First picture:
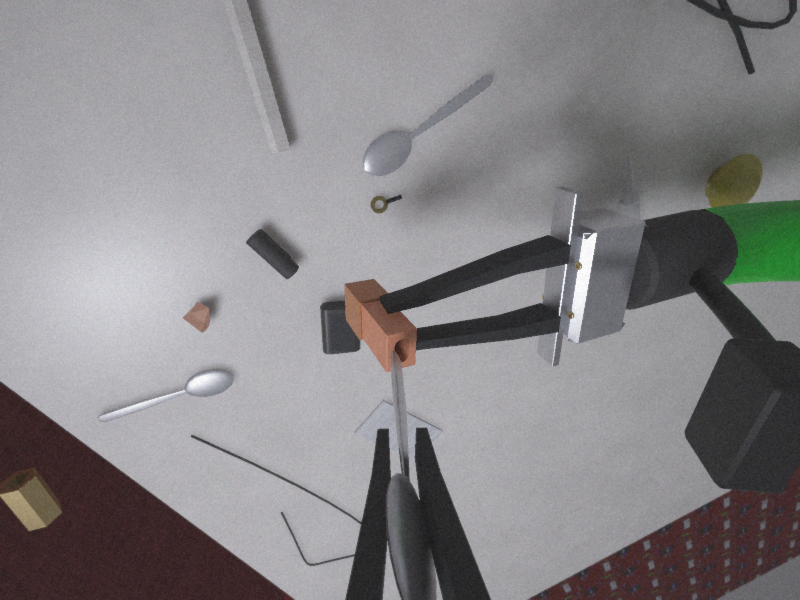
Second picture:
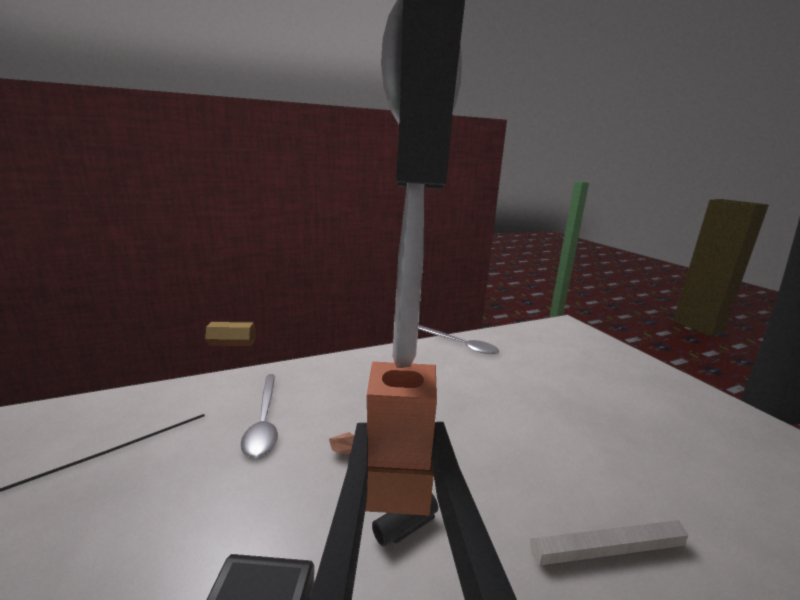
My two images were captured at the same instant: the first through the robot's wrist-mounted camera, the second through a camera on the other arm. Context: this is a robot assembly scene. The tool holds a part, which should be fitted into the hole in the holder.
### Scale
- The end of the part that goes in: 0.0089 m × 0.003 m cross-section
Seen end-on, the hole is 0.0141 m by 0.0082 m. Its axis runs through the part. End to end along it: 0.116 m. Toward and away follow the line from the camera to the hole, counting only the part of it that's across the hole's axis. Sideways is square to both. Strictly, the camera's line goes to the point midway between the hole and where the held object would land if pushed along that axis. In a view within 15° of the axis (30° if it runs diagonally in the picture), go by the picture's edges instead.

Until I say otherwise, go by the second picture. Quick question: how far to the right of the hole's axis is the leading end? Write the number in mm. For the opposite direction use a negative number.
0
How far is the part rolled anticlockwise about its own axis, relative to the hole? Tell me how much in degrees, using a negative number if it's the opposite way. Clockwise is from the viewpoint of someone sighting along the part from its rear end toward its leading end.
29
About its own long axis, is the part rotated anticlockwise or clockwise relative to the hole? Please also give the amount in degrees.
29 degrees anticlockwise
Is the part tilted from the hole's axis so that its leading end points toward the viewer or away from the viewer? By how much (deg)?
22 degrees toward
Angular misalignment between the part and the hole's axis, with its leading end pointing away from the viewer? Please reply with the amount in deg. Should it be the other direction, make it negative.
-22
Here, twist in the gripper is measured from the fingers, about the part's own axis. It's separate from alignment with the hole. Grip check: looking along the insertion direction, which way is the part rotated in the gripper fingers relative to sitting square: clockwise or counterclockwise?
Counterclockwise
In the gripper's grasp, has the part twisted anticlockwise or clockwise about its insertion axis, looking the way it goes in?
Anticlockwise
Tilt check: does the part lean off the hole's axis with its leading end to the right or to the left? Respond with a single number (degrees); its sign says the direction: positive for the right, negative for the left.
-1
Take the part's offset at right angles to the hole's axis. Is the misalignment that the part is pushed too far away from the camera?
Yes
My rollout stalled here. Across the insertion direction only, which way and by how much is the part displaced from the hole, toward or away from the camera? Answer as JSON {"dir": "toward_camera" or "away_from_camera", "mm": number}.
{"dir": "away_from_camera", "mm": 4}
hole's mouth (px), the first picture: (401, 350)
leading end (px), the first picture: (395, 354)
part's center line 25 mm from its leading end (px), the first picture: (398, 385)
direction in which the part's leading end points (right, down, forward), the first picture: [-0.06, -0.43, 0.90]
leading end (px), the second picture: (403, 366)
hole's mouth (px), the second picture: (402, 378)
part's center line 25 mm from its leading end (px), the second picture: (408, 294)
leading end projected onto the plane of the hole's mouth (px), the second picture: (403, 370)
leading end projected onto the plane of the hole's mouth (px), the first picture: (394, 352)
